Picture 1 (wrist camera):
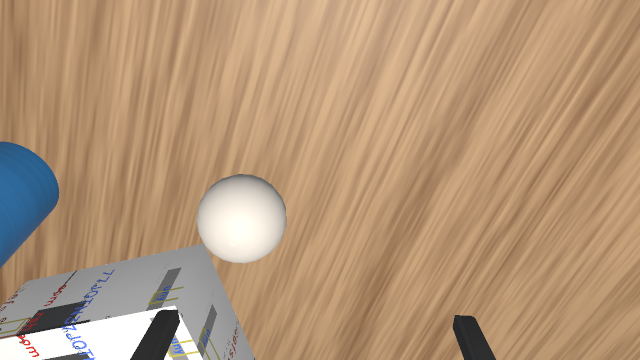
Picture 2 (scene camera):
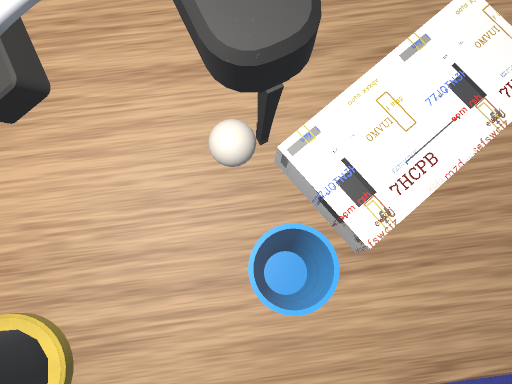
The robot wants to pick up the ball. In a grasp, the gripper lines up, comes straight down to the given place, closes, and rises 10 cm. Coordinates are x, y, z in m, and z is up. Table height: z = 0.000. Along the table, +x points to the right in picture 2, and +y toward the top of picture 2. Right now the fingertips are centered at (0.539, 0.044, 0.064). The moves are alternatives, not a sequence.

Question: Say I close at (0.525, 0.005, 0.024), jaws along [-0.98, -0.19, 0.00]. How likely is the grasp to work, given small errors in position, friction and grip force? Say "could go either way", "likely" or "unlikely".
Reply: likely

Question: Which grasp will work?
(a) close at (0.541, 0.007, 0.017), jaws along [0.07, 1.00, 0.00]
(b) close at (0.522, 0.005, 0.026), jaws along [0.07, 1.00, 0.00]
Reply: (a)

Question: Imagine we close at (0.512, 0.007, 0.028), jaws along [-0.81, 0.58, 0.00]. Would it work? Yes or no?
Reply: No

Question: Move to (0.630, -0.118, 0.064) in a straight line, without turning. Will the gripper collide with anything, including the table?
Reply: Yes

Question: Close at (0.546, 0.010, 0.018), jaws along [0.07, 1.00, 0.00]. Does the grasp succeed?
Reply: Yes

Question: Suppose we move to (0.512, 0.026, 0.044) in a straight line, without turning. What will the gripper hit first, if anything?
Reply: Nothing

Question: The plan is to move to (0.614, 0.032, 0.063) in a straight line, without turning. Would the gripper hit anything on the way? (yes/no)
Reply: no

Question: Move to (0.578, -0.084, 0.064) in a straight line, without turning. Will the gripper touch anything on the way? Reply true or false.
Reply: true

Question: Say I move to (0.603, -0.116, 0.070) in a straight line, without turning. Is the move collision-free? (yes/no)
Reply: no
